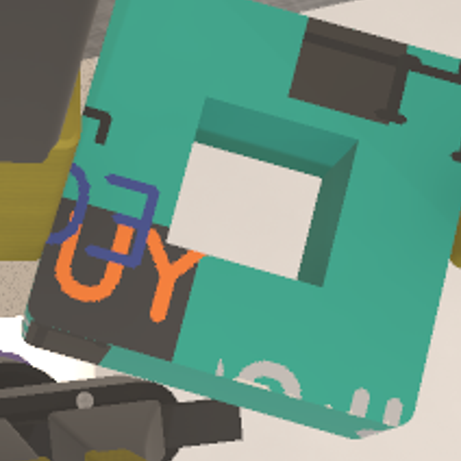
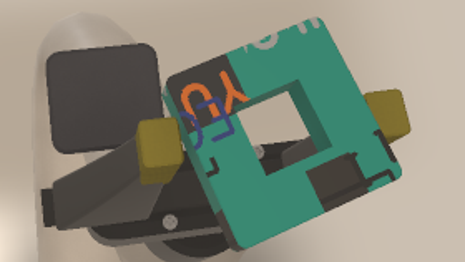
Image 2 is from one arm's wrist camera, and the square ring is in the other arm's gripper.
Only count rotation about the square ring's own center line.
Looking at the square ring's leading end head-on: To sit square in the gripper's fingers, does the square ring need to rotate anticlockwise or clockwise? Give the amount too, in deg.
16° clockwise

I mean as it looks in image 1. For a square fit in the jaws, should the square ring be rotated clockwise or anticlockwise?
Anticlockwise

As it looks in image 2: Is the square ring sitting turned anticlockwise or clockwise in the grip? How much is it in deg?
16° anticlockwise
